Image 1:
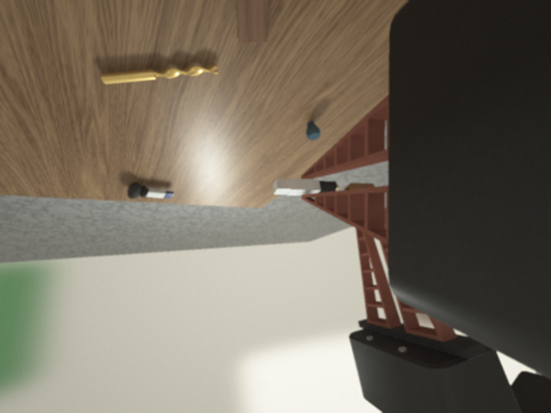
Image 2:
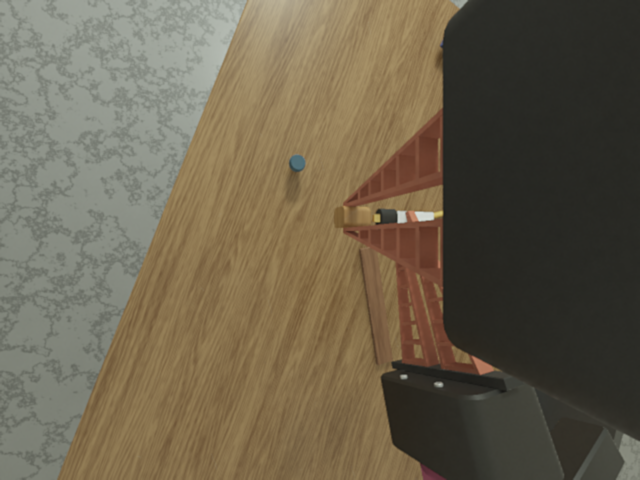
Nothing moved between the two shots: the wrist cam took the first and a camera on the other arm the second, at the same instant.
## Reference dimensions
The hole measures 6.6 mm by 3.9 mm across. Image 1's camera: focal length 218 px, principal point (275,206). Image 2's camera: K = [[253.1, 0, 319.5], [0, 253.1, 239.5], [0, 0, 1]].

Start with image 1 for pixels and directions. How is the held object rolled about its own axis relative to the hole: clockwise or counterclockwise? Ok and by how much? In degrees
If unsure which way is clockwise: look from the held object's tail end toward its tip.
Can't tell exactly from this view: somewhere between 6 deg clockwise and 32 deg counterclockwise. A closer look or another angle would help.

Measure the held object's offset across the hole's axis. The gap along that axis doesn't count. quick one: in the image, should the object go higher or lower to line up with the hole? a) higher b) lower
b

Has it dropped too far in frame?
No

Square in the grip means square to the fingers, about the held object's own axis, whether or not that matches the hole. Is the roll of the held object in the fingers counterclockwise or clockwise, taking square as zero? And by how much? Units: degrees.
Unclear from this view: probably between 8 deg clockwise and 29 deg counterclockwise. I'd look again from closer, or from another side.
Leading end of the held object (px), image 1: (337,187)
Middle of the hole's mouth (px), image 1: (347,190)
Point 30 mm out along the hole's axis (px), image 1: (317,190)
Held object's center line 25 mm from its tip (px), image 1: (311,187)
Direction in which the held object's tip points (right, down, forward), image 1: [0.96, -0.01, 0.27]
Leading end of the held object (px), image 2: (373,218)
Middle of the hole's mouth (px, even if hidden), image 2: (364,217)
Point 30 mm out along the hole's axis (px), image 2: (395,218)
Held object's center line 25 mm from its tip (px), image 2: (398,218)
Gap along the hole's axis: 10.1 mm
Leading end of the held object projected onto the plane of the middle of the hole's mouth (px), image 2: (362,217)
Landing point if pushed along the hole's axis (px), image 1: (346,188)
